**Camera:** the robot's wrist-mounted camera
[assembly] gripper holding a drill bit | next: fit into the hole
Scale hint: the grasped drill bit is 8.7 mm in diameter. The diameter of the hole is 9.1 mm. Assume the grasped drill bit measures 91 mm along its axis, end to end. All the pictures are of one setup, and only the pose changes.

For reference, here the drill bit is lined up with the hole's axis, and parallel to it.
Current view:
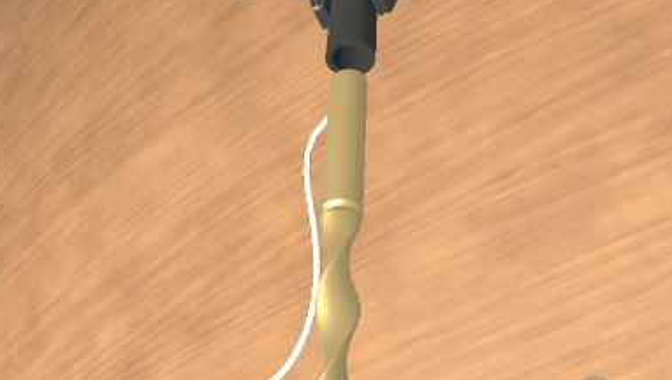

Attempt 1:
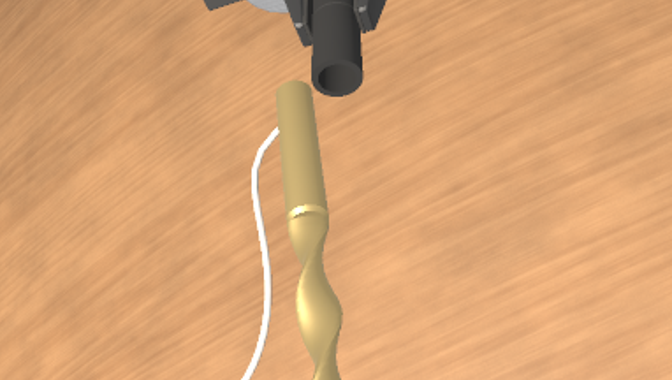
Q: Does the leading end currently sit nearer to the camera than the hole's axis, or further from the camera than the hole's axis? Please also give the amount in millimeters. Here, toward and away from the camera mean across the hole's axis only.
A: 2.7 mm further
